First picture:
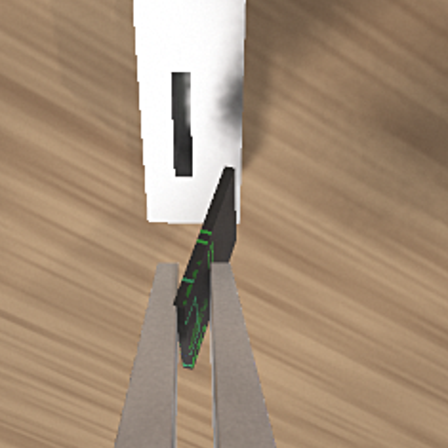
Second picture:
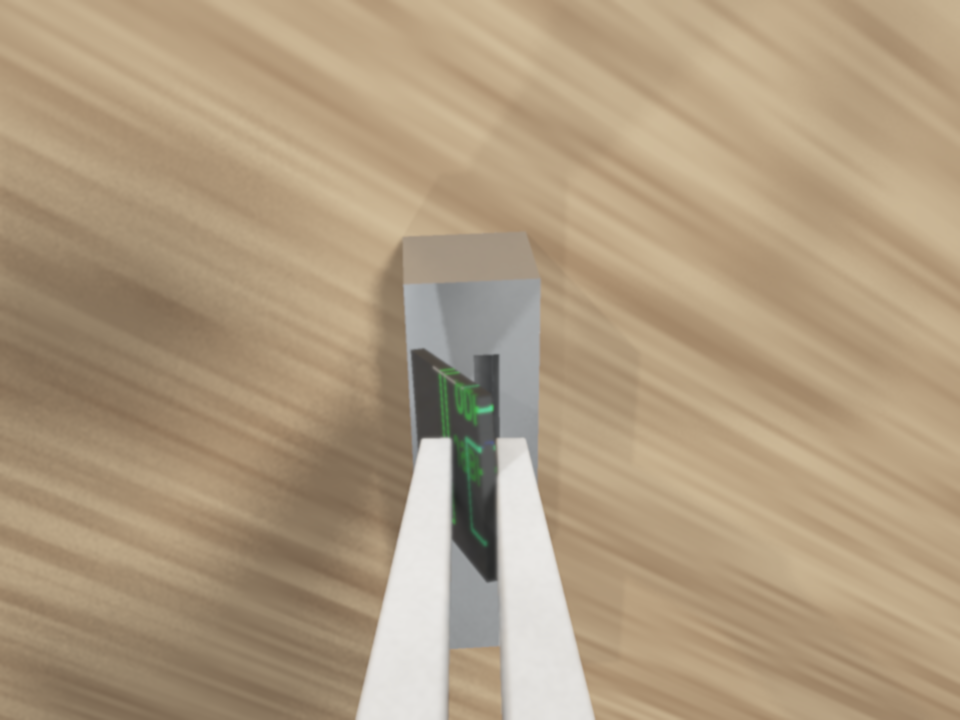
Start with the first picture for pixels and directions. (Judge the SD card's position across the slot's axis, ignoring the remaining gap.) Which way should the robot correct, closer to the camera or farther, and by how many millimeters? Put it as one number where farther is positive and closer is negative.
-8 mm
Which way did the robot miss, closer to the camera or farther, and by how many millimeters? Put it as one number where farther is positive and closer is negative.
+8 mm
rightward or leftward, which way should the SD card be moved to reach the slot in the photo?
leftward
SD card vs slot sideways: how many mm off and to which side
12 mm, right
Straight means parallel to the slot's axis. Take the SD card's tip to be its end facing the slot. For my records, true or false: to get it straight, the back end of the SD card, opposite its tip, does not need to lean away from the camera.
True
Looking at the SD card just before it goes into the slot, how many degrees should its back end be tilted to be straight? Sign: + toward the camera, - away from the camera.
+17°
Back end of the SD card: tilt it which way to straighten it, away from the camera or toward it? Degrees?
Toward the camera, 17°
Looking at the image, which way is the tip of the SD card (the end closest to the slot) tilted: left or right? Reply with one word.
right
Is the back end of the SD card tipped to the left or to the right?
left
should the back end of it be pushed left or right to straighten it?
right
